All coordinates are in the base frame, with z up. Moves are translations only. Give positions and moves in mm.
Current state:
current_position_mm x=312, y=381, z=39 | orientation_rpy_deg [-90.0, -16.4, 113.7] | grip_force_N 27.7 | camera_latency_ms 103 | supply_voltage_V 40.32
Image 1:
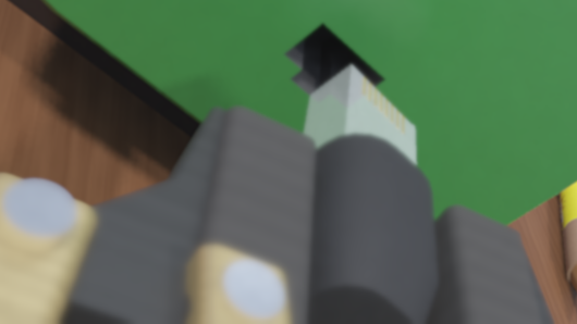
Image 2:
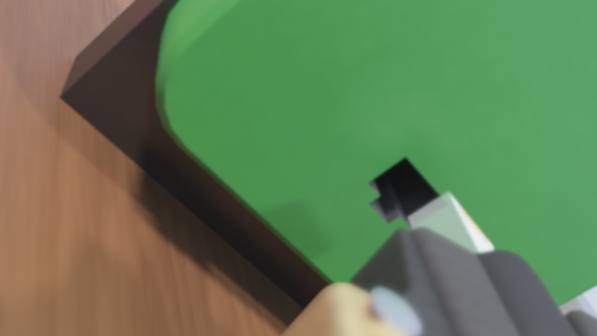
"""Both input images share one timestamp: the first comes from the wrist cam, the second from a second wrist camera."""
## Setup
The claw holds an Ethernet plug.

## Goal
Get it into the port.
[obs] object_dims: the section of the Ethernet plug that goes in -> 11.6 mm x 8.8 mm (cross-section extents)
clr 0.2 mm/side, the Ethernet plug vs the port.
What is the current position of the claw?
x=312, y=381, z=39

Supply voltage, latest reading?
40.32 V

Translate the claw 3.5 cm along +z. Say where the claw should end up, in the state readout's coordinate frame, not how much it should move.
x=312, y=381, z=74
